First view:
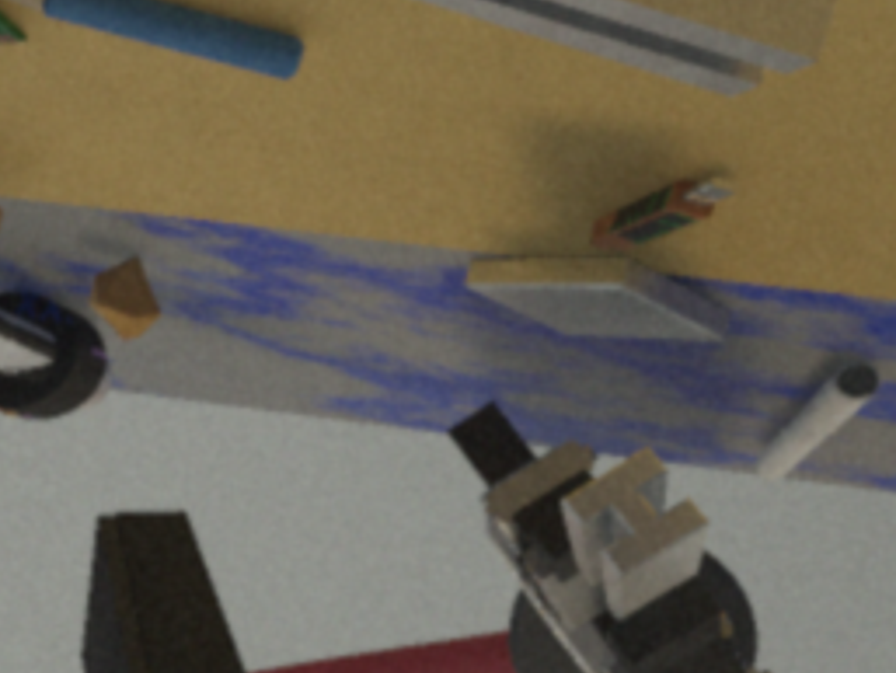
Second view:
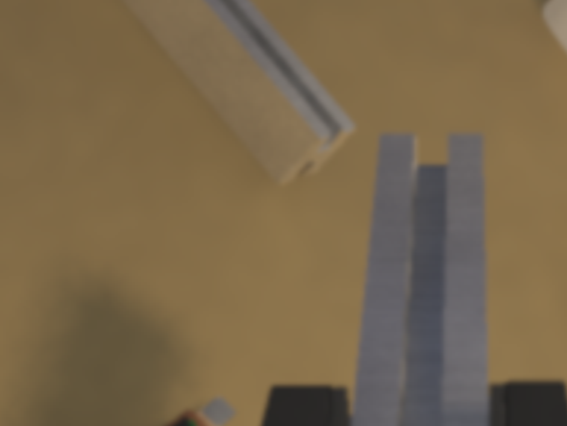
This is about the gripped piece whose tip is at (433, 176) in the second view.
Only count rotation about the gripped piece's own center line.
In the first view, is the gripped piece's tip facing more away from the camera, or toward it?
Toward

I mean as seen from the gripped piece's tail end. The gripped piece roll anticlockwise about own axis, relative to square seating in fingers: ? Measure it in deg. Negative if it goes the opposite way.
0
